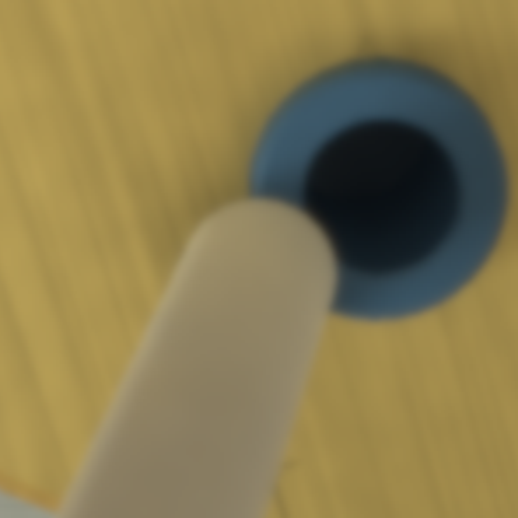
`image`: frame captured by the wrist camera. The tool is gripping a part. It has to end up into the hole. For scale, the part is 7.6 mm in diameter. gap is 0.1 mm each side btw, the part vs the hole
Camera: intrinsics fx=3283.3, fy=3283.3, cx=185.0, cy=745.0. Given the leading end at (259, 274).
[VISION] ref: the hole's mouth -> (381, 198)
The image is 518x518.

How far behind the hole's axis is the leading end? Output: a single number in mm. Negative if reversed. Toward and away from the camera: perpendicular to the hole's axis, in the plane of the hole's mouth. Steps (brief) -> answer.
Leading end at (259, 274), hole at (381, 198)
Gap along the axis ≈ 0.8 mm
Pushed straight in, it lands at (258, 270)
Its miss has a component of 31.5 px away from the viewer
Scale that way ≈ 19.48 px/mm
Offset = 31.5 / 19.48 = 1.6 mm
So: 1.6
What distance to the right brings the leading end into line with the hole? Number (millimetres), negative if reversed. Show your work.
Leading end at (259, 274), hole at (381, 198)
Gap along the axis ≈ 0.8 mm
Pushed straight in, it lands at (258, 270)
Its miss has a component of 138.7 px to the left
Scale that way ≈ 20.07 px/mm
Offset = 138.7 / 20.07 = 6.9 mm
So: 6.9
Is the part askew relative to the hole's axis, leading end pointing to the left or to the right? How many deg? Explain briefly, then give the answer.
Leading end at (259, 274)
30 mm back along its center line: (185, 462)
If it were straight, that would be at (302, 464)
The difference has a component of 111.7 px to the left
At about 24.03 px/mm, that's 111.7 / 24.03 = 4.6 mm
Its back end leans asin(4.6 / 30) = 9° that way, so its leading end points to the right
So: 9 degrees right
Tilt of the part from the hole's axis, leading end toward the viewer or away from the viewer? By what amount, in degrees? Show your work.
Leading end at (259, 274)
30 mm back along its center line: (185, 462)
If it were straight, that would be at (302, 464)
The difference has a component of 33.6 px toward the viewer
At about 22.85 px/mm, that's 33.6 / 22.85 = 1.5 mm
Its back end leans asin(1.5 / 30) = 3° that way, so its leading end points away from the viewer
So: 3 degrees away
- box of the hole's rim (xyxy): [303, 120, 459, 275]
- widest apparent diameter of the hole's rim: 159 px
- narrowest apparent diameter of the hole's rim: 153 px
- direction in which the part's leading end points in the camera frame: [0.12, -0.39, 0.91]
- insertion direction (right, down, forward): [-0.04, -0.40, 0.92]
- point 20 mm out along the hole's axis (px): (424, 308)
